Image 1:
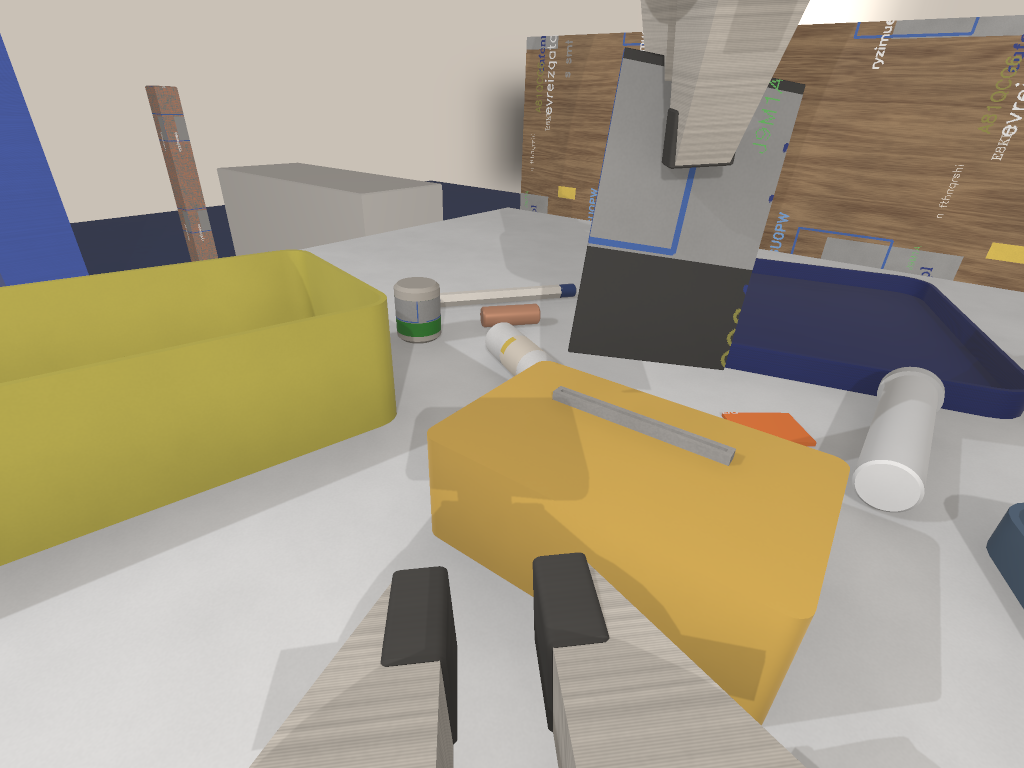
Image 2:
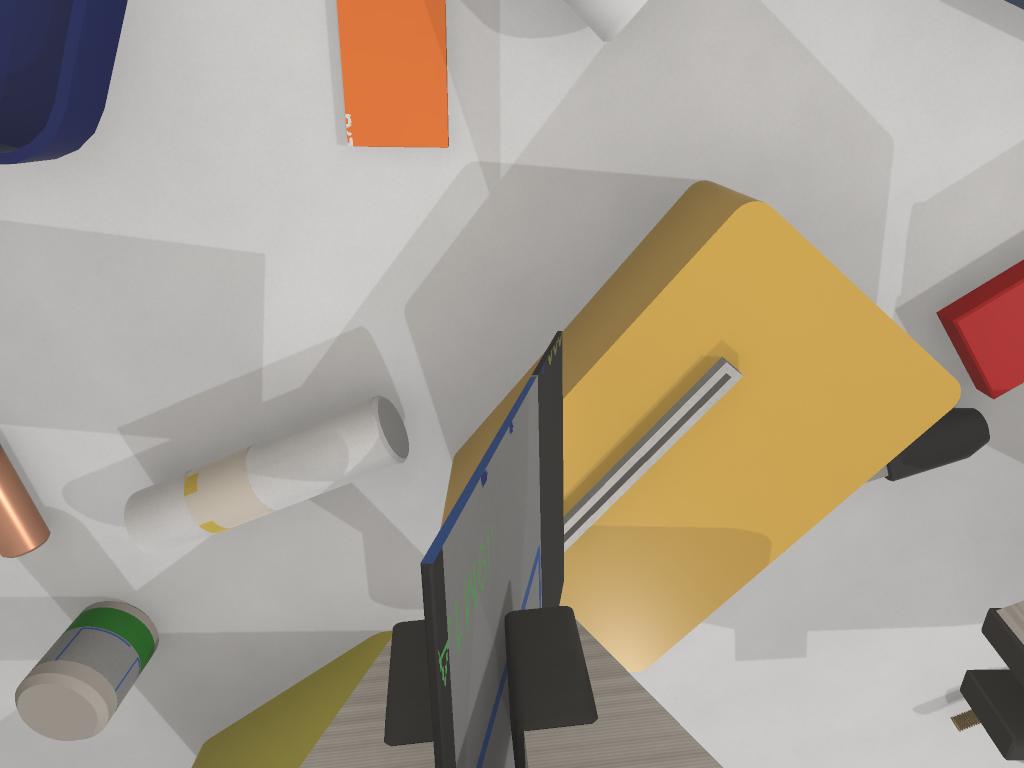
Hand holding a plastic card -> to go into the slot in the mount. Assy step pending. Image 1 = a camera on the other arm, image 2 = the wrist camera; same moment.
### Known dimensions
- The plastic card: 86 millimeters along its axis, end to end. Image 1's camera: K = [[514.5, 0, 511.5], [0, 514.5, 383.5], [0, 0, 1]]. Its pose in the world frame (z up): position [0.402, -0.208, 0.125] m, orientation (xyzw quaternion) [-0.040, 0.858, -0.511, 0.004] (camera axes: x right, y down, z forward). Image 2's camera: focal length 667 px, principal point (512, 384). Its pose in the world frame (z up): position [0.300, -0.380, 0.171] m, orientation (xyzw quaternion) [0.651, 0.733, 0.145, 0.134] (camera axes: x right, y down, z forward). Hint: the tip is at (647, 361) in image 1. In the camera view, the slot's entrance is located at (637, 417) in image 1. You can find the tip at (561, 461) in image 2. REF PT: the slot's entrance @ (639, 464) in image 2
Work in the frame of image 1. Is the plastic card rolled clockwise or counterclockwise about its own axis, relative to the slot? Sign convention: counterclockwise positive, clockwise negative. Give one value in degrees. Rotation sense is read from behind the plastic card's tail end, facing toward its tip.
41
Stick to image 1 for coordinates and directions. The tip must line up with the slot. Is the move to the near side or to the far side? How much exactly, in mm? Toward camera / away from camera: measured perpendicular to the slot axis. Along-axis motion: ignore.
Near side, 19 mm
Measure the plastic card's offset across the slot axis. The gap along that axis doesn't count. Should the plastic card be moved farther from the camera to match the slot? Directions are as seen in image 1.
No
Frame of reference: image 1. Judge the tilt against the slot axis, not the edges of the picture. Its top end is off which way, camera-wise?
Away from the camera.
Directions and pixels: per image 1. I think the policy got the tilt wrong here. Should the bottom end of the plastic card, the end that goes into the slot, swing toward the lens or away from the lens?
away
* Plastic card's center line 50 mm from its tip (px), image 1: (684, 202)
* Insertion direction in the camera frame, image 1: [-0.03, 0.88, 0.48]
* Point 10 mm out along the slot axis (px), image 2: (647, 488)
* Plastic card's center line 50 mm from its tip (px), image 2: (520, 604)
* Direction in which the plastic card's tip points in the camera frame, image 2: [0.18, -0.27, 0.95]
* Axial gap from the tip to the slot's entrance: 11 mm
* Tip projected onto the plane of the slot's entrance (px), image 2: (558, 437)
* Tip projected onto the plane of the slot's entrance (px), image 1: (642, 389)
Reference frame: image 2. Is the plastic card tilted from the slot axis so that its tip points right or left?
Right
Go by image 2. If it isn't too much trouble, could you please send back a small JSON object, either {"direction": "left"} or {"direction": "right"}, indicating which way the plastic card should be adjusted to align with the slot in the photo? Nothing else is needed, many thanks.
{"direction": "right"}
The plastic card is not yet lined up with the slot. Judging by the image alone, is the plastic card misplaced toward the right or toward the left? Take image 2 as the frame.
Toward the left
